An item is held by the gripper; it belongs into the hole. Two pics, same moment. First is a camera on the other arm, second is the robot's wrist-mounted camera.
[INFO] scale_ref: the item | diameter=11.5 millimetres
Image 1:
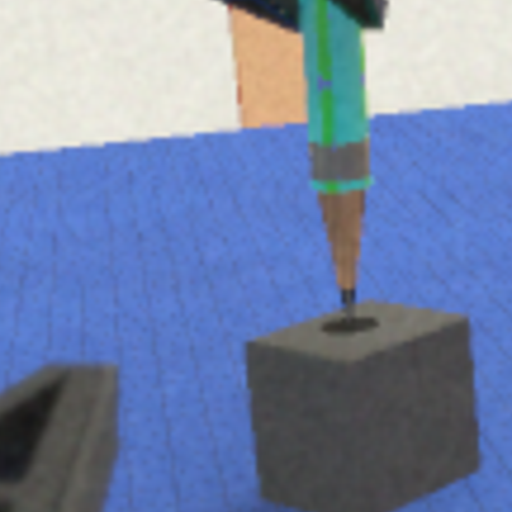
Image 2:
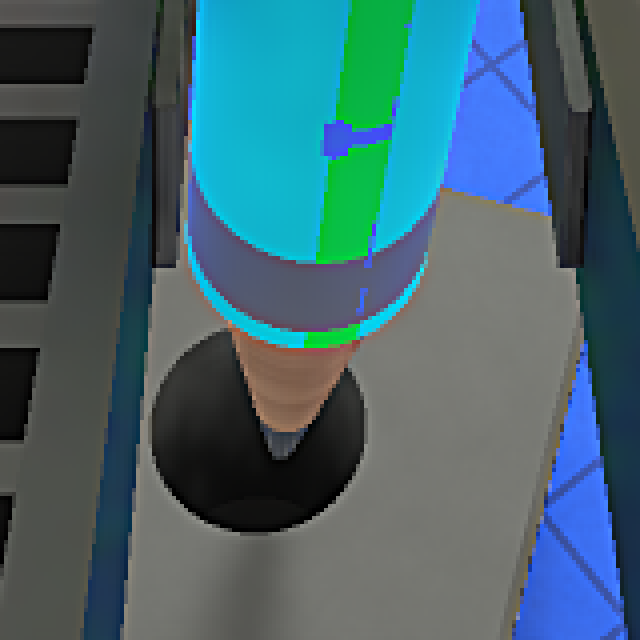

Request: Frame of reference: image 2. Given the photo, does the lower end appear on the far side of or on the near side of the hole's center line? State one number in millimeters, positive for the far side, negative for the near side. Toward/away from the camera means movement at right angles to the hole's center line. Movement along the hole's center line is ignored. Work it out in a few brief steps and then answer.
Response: Image 2: lower end at (280, 448), hole at (258, 425)
Image 1: lower end at (349, 319), hole at (349, 325)
Let g be the gap along the axis, d the offset away from image 2's camera, and s the offset to the right in image 2
s ≈ 1.2 mm
In image 2 it looks -1.2 mm out along the axis: 0.37 g + 0.93 d - 0.01 s = -1.2
In image 1 it looks 1.1 mm out along the axis: 0.97 g + 0.23 d - 0.13 s = 1.1
Solving: g = 1.8 mm, d = -2.0 mm
=> -2.0
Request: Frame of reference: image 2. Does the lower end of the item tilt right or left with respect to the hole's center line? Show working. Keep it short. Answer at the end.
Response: Lower end at (280, 448)
30 mm back along its center line: (312, 201)
If it were straight, that would be at (287, 201)
The difference has a component of 24.4 px right
At about 21.67 px/mm, that's 24.4 / 21.67 = 1.1 mm
Its top leans asin(1.1 / 30) = 2° that way, so its lower end points left
=> Left
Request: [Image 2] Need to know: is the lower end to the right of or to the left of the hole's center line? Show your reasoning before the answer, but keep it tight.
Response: Lower end at (280, 448), hole at (258, 425)
Gap along the axis ≈ 1.8 mm
Pushed straight in, it lands at (280, 460)
Its miss has a component of 22.5 px right
Scale that way ≈ 18.08 px/mm
Offset = 22.5 / 18.08 = 1.2 mm
=> Right
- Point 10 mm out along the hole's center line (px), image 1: (344, 276)
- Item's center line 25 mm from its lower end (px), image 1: (341, 194)
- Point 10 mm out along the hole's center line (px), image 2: (259, 352)
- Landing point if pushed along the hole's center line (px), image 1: (350, 328)
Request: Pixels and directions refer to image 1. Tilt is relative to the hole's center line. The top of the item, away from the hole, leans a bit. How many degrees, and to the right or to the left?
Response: 2° to the right
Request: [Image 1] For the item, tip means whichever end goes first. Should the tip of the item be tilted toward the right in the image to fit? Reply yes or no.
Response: yes
